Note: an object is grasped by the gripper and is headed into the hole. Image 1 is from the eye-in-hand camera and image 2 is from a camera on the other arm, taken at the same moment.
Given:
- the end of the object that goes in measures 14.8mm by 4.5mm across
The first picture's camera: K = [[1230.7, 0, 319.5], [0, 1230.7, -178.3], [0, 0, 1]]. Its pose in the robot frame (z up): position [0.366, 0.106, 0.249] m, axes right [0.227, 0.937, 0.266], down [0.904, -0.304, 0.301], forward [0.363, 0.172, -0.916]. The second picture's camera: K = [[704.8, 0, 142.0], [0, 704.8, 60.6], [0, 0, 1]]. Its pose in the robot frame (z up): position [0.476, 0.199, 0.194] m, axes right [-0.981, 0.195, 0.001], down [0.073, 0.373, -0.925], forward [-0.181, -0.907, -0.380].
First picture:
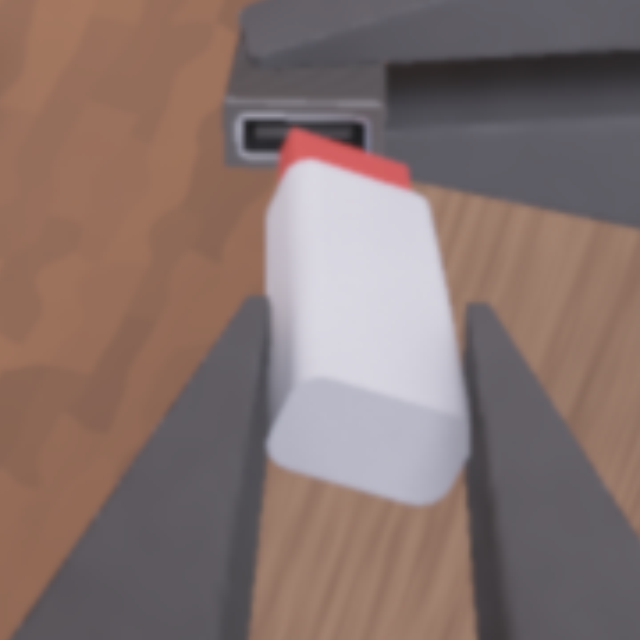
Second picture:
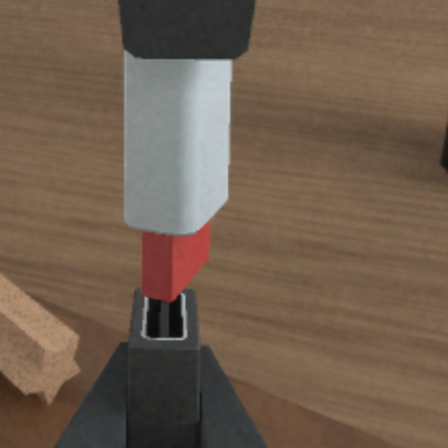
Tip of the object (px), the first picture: (343, 162)
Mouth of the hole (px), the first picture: (303, 137)
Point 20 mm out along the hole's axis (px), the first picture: (292, 238)
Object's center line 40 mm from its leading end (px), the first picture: (370, 427)
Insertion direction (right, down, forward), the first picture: [0.05, -0.31, 0.95]
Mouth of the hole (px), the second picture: (164, 314)
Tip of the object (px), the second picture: (177, 276)
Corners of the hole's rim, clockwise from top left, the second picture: (148, 292), (181, 293), (183, 339), (145, 337)
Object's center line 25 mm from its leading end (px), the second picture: (179, 102)
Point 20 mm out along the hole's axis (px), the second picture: (167, 181)
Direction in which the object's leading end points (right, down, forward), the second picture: [0.00, 0.99, 0.16]
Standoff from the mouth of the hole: 0.78 cm
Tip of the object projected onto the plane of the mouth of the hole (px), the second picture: (176, 330)
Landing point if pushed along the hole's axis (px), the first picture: (345, 126)

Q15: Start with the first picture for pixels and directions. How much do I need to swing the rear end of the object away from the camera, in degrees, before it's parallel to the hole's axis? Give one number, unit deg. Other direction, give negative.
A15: 0

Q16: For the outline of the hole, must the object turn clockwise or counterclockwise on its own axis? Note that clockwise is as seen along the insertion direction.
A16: Counterclockwise

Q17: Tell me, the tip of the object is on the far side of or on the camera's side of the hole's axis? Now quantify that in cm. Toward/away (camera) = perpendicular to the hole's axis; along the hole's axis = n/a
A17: Camera's side, 0.20 cm

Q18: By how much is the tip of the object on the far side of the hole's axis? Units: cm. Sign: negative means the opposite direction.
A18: -0.20

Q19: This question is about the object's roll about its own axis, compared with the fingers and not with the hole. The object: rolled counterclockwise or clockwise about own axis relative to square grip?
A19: Clockwise

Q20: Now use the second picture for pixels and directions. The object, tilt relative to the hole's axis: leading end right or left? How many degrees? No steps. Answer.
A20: 0°
